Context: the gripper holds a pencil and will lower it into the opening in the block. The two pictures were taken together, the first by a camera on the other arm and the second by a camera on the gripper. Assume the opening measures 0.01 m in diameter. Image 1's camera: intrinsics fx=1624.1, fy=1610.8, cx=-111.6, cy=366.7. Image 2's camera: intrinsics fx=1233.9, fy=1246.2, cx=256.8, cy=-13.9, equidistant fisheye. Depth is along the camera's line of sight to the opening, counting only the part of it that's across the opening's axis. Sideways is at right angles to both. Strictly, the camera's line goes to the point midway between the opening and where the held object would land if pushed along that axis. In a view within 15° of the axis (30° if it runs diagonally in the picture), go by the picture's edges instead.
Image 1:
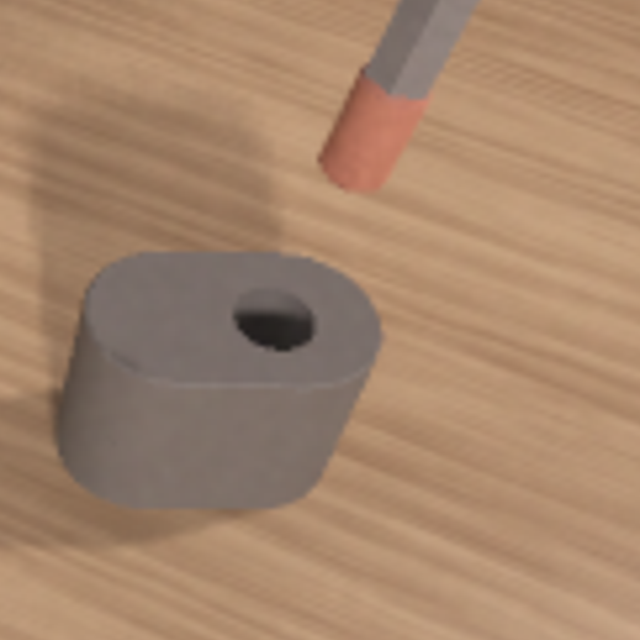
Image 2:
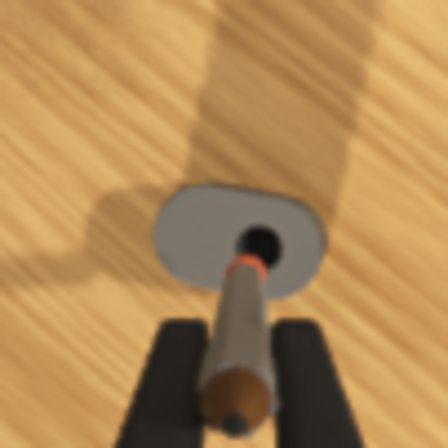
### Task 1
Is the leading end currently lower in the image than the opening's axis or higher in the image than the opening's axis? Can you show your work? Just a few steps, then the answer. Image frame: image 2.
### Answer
Leading end at [245, 275], opening at [259, 248]
Gap along the axis ≈ 27.2 mm
Pushed straight in, it lands at [260, 263]
Its miss has a component of 14.5 px toward the bottom of the picture
Scale that way ≈ 4.79 px/mm
Offset = 14.5 / 4.79 = 3.0 mm
Answer: lower
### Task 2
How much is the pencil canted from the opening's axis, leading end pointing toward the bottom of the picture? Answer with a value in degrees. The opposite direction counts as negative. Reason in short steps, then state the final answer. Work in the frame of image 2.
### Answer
Leading end at [245, 275]
50 mm back along its center line: [243, 307]
If it were straight, that would be at [208, 306]
The difference has a component of 0.7 px toward the bottom of the picture
At about 6.77 px/mm, that's 0.7 / 6.77 = 0.1 mm
Its rear end leans asin(0.1 / 50) = 0° that way
Answer: 0
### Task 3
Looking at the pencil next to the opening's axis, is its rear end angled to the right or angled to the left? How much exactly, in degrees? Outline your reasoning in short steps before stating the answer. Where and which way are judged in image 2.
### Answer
Leading end at [245, 275]
50 mm back along its center line: [243, 307]
If it were straight, that would be at [208, 306]
The difference has a component of 34.6 px to the right
At about 6.77 px/mm, that's 34.6 / 6.77 = 5.1 mm
Its rear end leans asin(5.1 / 50) = 6° that way, so its leading end points to the left
Answer: right, 6 degrees
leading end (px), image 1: [349, 174]
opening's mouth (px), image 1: [274, 318]
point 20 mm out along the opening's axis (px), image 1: [318, 201]
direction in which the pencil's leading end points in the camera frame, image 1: [-0.16, 0.63, 0.76]
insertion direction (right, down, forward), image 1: [-0.06, 0.62, 0.78]
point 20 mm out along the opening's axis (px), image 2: [248, 256]
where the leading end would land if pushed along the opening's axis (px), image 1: [285, 337]
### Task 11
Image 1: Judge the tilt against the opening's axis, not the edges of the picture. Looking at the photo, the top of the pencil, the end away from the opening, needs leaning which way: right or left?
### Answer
left
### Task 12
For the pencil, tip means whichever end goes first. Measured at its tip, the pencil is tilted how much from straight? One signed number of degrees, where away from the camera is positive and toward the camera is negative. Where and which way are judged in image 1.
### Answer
-3°
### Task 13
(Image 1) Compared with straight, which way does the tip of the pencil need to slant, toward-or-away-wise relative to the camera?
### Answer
Away from the camera
